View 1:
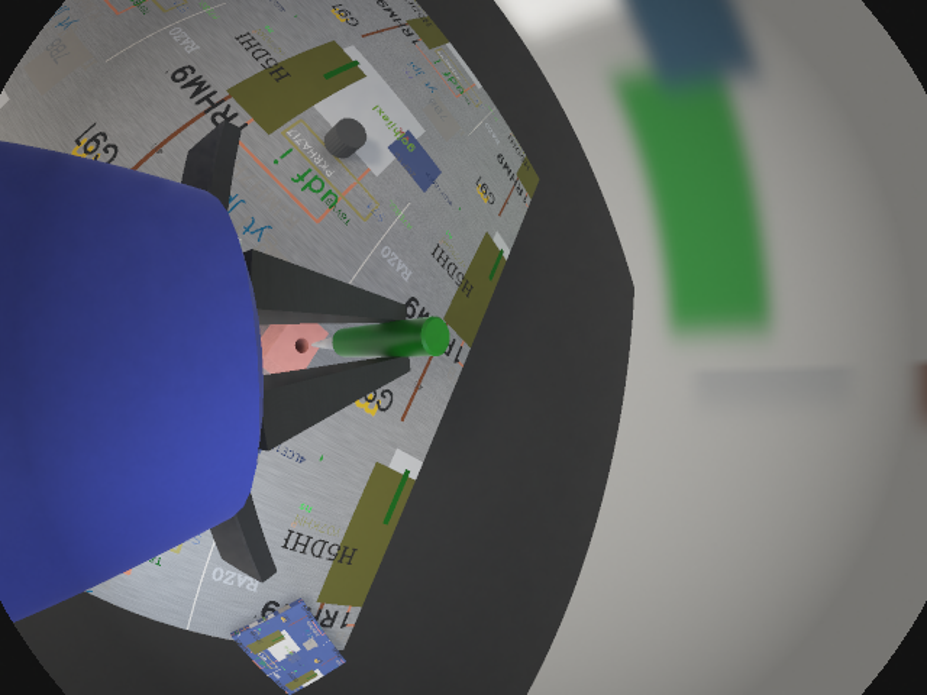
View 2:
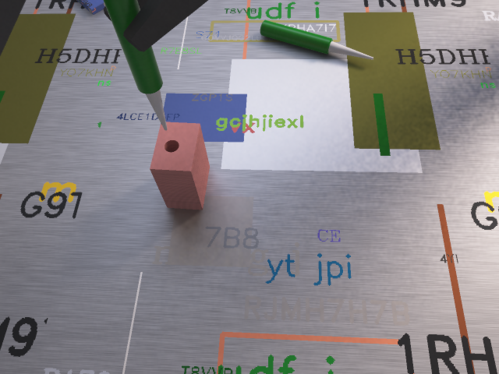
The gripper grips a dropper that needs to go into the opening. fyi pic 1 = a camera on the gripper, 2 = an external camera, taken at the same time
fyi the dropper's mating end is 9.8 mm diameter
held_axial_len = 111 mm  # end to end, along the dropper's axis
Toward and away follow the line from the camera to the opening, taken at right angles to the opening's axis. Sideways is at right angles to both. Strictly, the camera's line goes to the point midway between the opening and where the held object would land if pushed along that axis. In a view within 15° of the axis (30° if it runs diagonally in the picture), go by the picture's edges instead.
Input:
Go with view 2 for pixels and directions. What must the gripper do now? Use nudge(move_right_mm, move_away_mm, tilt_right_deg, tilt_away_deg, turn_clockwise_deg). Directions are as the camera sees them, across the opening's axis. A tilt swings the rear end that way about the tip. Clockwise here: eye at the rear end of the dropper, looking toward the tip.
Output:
nudge(0.1, -0.1, 0, 0, 0)
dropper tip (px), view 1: [312, 344]
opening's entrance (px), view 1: [301, 345]
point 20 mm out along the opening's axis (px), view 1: [313, 344]
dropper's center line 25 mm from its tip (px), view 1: [329, 343]
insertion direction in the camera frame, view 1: [-0.76, 0.03, 0.65]
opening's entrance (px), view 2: [171, 146]
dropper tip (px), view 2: [165, 129]
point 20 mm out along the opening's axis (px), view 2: [165, 128]
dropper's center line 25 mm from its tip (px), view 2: [157, 104]
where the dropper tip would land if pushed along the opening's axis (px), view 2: [171, 145]
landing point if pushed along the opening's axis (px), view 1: [302, 345]
